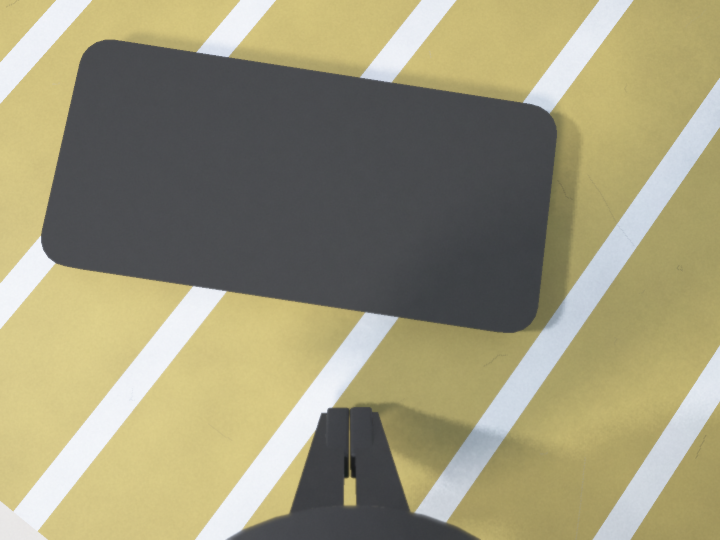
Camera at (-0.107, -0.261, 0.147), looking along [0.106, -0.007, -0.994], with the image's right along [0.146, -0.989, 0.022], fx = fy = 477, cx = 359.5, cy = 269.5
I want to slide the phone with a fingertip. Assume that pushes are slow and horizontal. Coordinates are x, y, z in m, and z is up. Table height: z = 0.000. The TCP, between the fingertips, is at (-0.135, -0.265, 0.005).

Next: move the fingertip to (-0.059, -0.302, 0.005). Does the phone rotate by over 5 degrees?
Yes.
